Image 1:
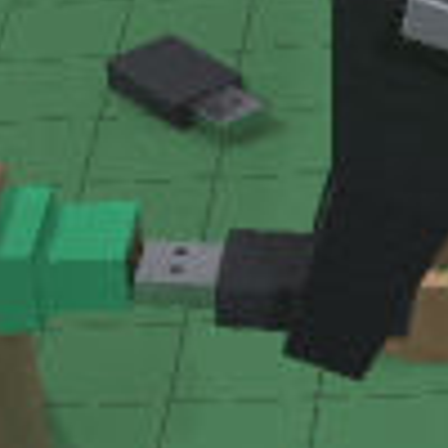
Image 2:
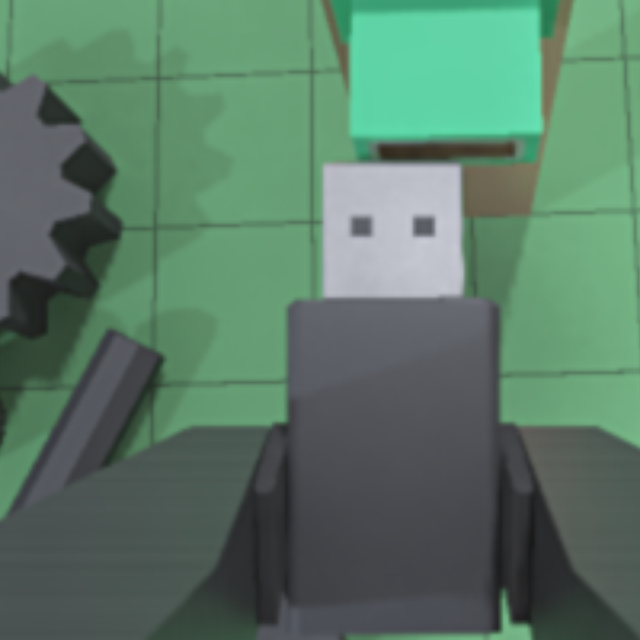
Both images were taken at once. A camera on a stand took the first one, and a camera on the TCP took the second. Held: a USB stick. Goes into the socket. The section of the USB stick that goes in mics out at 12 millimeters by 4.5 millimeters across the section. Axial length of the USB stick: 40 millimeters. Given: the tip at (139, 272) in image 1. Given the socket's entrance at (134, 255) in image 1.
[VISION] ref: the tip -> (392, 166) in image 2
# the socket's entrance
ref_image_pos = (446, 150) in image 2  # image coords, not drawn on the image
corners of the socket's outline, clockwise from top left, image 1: (138, 220), (142, 247), (130, 291), (126, 263)
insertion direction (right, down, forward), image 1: [-0.99, 0.02, 0.15]
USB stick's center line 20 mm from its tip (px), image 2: (393, 393)
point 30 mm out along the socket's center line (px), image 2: (449, 494)
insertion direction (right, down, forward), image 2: [0.00, -0.98, 0.19]
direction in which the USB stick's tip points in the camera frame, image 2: [0.00, -1.00, 0.09]
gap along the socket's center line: 1.4 mm
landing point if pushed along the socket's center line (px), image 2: (392, 151)
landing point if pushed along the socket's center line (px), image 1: (129, 272)

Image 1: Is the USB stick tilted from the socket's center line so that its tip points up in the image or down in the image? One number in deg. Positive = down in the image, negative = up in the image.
-5

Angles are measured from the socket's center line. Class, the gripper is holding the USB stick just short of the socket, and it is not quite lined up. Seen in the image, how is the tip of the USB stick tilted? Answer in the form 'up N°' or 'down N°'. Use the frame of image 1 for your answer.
up 5°

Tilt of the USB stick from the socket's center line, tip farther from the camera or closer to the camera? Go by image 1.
closer

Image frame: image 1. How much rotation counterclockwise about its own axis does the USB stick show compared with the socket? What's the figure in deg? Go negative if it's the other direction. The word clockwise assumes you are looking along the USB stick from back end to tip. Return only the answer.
-4

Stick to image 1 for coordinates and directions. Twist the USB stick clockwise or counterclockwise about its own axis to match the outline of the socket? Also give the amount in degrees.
4° counterclockwise

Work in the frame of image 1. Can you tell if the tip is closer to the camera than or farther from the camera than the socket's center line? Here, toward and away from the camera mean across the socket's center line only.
closer

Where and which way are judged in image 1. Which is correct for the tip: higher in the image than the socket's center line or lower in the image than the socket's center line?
lower

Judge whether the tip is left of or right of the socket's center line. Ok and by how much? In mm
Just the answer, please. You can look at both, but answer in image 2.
4.8 mm left

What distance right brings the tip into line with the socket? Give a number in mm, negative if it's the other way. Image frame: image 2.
4.8

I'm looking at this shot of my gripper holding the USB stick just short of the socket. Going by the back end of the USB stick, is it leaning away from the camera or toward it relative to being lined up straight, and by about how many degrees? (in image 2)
Away from the camera, 6°

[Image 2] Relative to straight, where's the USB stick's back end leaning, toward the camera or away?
It's leaning away from the camera.
